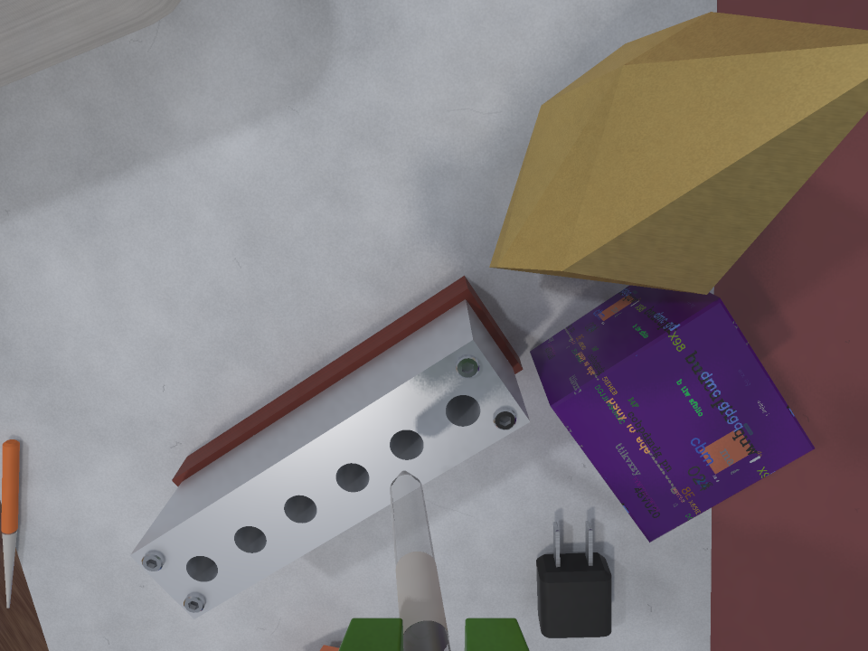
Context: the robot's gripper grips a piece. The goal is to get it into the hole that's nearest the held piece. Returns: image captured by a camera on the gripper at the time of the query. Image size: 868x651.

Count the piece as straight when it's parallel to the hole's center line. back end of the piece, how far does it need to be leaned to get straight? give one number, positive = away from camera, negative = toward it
+2°
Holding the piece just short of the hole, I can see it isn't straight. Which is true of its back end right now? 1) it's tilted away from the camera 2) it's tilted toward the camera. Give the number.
2
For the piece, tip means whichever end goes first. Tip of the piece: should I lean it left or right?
Right.
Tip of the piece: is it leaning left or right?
Left.
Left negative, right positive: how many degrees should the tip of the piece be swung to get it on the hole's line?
6°
